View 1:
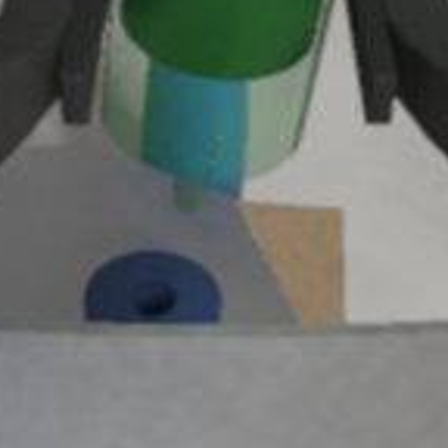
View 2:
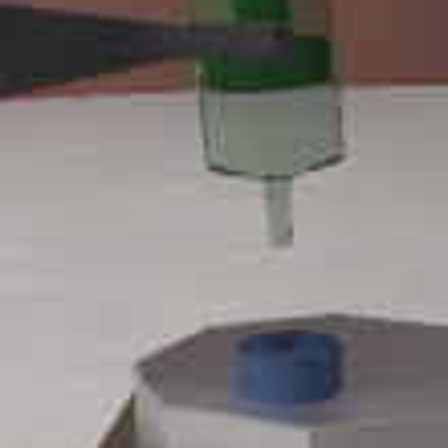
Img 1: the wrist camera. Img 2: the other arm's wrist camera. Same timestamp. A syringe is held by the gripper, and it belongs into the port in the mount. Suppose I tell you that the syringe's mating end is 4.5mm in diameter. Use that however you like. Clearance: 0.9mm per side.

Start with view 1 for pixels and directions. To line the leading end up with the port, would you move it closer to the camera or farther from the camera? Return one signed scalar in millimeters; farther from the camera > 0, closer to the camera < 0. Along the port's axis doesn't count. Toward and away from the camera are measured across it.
0.7
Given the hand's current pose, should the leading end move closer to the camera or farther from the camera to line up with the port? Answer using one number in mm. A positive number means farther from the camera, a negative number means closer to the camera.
0.7
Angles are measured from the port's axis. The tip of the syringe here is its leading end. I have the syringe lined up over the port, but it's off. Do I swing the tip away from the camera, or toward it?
Toward the camera.
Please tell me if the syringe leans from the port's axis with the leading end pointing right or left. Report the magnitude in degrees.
Left, 4 degrees
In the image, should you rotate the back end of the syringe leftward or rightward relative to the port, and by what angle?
Leftward, 4°
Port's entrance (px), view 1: (152, 298)
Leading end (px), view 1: (188, 202)
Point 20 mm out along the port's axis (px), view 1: (154, 187)
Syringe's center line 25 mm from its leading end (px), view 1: (214, 39)
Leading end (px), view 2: (282, 244)
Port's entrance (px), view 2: (289, 344)
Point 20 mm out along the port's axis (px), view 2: (286, 231)
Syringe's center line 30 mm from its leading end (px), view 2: (266, 67)
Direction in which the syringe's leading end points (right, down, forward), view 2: [0.10, 0.93, 0.36]
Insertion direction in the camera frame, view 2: [0.05, 0.96, 0.29]
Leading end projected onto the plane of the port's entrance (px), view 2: (284, 350)
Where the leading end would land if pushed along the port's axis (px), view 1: (183, 303)
